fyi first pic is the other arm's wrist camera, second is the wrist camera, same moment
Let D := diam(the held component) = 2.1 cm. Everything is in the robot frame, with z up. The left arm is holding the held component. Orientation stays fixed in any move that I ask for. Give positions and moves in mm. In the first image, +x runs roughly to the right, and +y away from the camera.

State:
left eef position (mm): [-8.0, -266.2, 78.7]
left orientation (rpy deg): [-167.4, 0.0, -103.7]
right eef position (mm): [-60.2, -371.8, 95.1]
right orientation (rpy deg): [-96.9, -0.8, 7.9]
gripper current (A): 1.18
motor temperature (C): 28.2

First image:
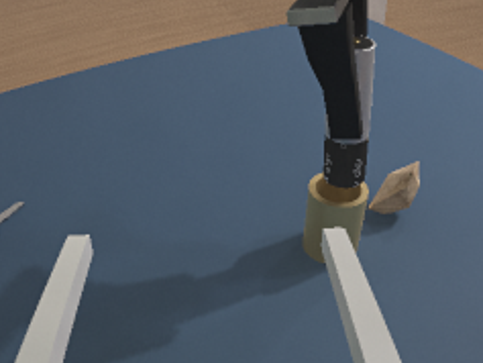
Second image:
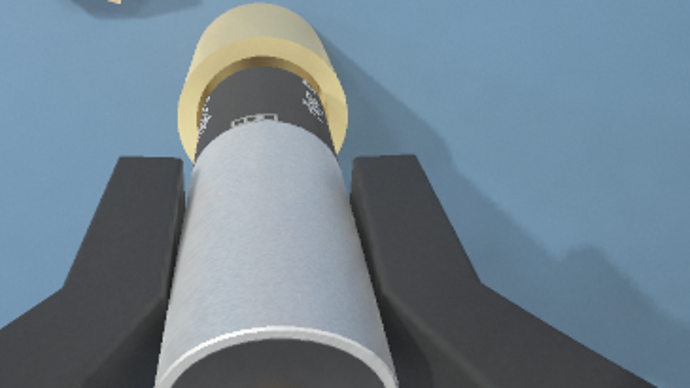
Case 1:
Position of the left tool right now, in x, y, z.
[-8.0, -266.2, 78.7]
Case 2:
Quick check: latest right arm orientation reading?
[-96.9, -0.8, 7.9]
